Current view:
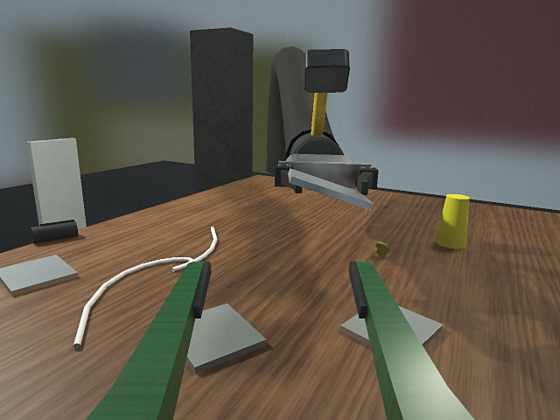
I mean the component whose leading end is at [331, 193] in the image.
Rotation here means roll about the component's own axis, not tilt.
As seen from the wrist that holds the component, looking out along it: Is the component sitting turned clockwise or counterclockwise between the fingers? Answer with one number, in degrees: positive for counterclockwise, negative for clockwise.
17
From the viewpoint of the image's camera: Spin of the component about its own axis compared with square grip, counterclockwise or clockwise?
Clockwise
